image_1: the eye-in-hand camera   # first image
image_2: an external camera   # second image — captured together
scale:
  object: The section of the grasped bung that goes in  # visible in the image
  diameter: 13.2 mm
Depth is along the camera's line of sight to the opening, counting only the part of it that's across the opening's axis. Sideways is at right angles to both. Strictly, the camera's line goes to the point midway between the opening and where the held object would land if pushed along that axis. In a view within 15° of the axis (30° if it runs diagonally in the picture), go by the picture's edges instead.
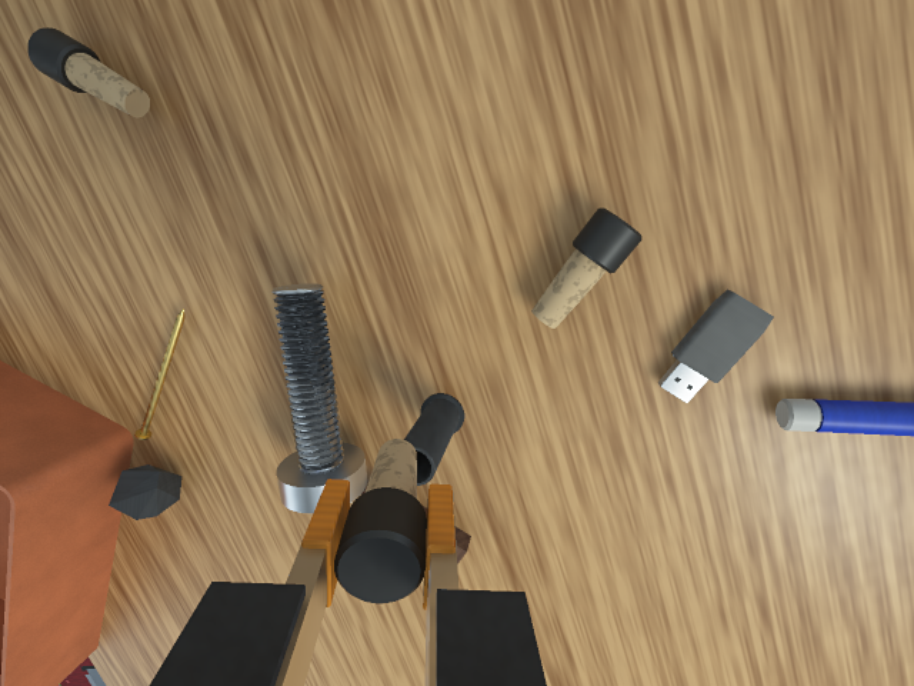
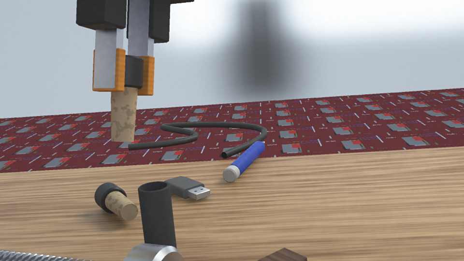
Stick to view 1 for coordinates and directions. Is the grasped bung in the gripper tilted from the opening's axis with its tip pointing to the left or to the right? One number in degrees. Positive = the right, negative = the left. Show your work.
Tip at (397, 455)
30 mm back along its center line: (386, 526)
If it were straight, that would be at (353, 522)
The difference has a component of 29.9 px to the right
At about 4.38 px/mm, that's 29.9 / 4.38 = 6.8 mm
Its tail end leans asin(6.8 / 30) = 13° that way, so its tip points to the left
Answer: -13

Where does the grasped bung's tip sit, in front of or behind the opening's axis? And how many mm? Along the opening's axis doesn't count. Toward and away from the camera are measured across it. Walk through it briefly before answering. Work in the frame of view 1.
View 1: tip at (397, 455), opening at (413, 466)
View 2: tip at (122, 141), opening at (153, 186)
Let g be the gap along the axis, d the offset away from view 1's camera, and s the offset to the right in view 1
s ≈ -6.0 mm
In view 1 it looks -0.4 mm out along the axis: 0.59 g + 0.81 d + 0.03 s = -0.4
In view 2 it looks 24.8 mm out along the axis: 0.95 g - 0.28 d + 0.15 s = 24.8
Solving: g = 22.2 mm, d = -16.4 mm
Answer: in front, 16.4 mm

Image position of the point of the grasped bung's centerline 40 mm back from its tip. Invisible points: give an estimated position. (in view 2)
(125, 63)

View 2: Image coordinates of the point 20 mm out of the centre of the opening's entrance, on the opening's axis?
(149, 148)

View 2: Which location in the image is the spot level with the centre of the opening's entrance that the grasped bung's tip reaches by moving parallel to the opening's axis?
(127, 182)

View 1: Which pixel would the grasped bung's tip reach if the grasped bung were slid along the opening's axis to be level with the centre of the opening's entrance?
(419, 422)
